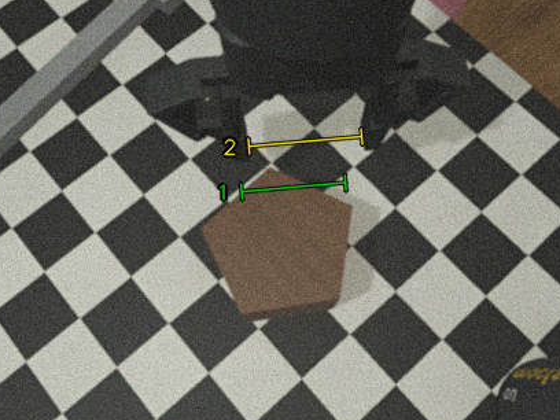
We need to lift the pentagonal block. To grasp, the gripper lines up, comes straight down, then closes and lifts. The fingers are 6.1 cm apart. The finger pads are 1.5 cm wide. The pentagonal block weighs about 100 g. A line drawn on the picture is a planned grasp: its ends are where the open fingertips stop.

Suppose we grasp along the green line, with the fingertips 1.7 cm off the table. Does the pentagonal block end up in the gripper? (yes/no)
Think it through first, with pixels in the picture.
Open fingertips: (241, 191) and (345, 182)
Way in: clear.
The fingers overlap it by 2.4 cm from their tips.
They meet a corner or a slope.
That's too steep for friction to hold.
Answer: no
